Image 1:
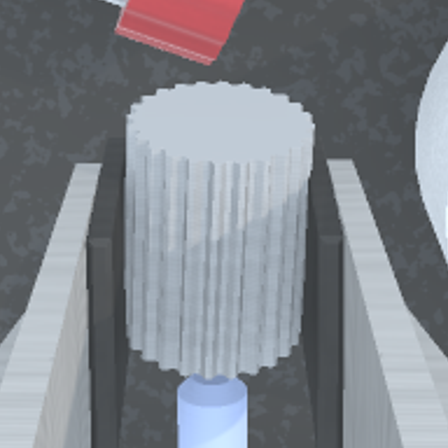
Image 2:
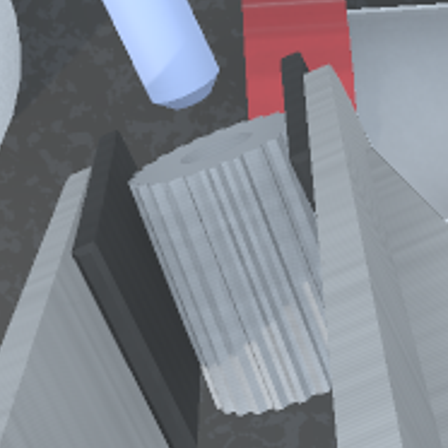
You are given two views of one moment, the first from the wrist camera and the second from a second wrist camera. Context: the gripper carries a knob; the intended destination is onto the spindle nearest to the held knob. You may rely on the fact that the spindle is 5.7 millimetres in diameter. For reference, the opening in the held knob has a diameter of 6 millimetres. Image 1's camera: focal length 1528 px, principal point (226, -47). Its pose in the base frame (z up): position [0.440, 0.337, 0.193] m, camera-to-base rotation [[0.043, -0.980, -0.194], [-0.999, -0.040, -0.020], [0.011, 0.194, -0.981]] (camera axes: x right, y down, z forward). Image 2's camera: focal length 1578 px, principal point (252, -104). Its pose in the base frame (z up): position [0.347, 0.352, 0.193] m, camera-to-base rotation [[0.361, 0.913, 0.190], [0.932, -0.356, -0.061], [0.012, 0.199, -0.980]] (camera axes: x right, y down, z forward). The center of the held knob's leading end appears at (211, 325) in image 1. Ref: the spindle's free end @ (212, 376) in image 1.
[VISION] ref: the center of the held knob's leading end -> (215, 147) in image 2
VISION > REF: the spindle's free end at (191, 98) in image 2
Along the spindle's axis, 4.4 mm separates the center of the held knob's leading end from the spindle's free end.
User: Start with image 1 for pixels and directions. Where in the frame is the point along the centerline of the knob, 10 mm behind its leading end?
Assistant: (216, 216)
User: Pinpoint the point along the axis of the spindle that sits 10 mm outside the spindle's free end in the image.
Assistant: (210, 260)
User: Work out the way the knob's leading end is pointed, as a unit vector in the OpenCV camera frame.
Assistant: [-0.04, 0.94, 0.34]
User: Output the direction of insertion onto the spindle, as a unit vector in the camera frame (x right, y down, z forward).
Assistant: [0.01, 0.98, 0.19]
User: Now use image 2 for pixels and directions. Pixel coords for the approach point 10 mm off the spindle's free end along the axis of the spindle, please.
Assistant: (245, 210)
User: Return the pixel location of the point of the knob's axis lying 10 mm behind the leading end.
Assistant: (262, 268)
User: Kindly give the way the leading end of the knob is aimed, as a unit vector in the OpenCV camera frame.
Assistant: [-0.36, -0.93, -0.04]
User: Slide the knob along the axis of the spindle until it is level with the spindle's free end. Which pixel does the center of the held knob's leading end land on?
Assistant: (192, 98)
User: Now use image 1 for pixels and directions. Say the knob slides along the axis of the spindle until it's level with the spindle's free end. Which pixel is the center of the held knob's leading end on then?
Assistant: (211, 376)
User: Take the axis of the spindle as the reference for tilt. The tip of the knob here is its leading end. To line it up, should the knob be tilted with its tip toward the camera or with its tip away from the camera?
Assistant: Tilt it 9° with its tip toward the camera.
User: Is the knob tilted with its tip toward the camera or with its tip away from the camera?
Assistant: It's tilted 9° with its tip away from the camera.
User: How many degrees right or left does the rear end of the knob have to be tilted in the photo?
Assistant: 3° left.
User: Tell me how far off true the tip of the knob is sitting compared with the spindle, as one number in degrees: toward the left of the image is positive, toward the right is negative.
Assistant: 3°
